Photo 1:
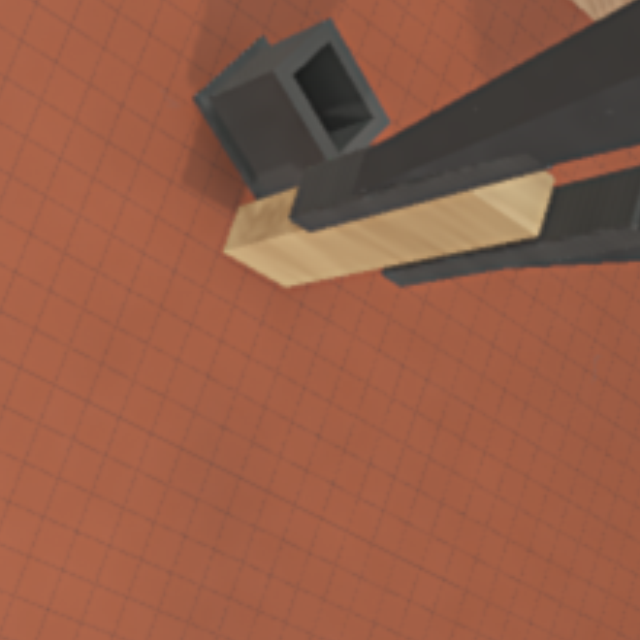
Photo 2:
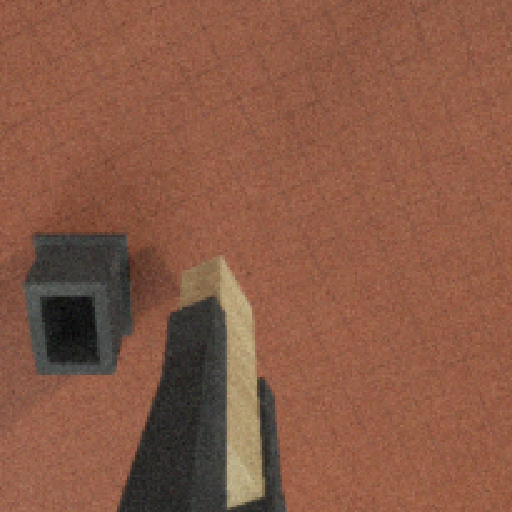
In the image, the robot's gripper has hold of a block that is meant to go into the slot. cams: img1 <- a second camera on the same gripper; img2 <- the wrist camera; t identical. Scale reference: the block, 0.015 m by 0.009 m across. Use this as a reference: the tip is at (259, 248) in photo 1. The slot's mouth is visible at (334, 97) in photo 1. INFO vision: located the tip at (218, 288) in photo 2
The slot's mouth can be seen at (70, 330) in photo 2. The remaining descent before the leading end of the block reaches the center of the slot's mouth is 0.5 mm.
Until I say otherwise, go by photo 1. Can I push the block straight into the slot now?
Not yet. Tilt the block's back end 2 degrees toward the bottom of the picture, pivoting on its tip. Turn it 27 degrees clockwise, as seen from its back end. Move the block 23.0 mm toward the top of the picture and 26.0 mm to the far side. Then guide it straight in.
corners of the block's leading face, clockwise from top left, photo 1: (238, 214), (292, 246), (280, 281), (225, 250)
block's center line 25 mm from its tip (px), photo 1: (359, 221)
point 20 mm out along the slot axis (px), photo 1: (419, 65)
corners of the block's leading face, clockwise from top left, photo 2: (188, 271), (219, 257), (246, 305), (216, 317)
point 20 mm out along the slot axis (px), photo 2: (51, 386)
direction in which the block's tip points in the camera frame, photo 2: [0.00, -0.51, 0.86]
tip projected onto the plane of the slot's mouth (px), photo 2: (218, 287)
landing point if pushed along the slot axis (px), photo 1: (257, 248)
